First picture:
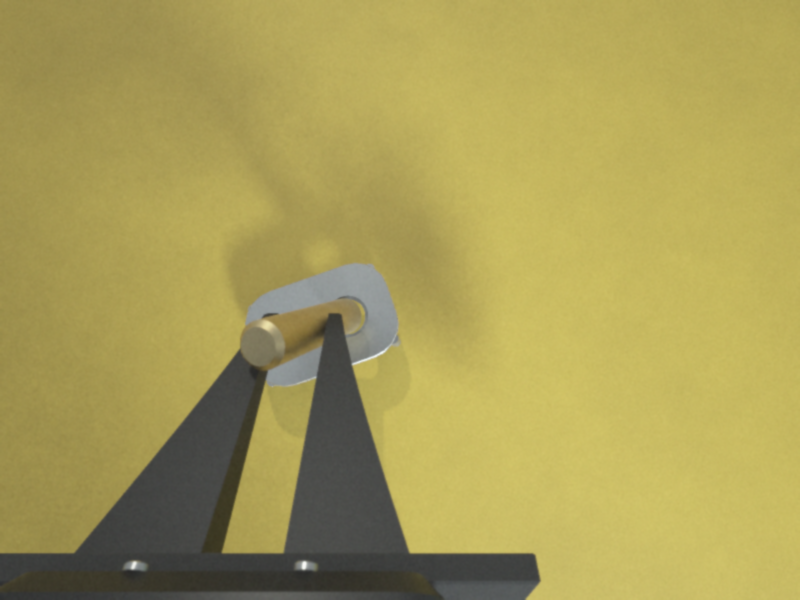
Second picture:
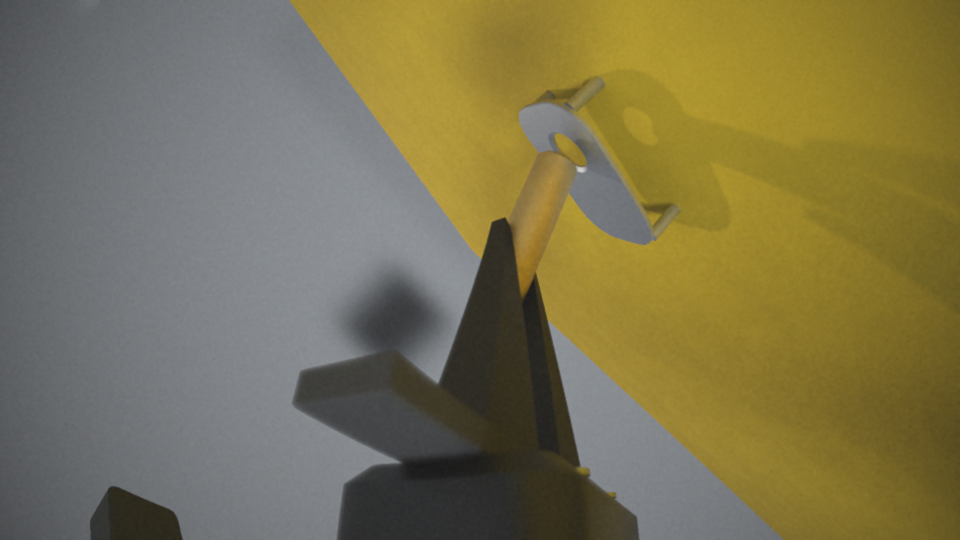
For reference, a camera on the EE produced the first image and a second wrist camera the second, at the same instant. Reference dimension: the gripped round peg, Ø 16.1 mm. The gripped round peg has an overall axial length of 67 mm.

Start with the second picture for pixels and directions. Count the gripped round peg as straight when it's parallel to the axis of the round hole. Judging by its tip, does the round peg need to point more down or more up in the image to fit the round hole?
down
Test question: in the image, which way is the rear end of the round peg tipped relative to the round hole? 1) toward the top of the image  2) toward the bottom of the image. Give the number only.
2
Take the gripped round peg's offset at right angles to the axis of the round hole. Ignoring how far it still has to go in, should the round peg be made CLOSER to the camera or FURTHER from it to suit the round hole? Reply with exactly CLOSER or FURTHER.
FURTHER
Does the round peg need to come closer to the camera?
No.
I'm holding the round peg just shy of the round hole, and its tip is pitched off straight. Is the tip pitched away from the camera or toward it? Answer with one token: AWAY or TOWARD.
AWAY
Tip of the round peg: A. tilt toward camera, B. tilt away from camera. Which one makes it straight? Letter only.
A
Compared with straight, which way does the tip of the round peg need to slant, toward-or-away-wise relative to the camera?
Toward the camera
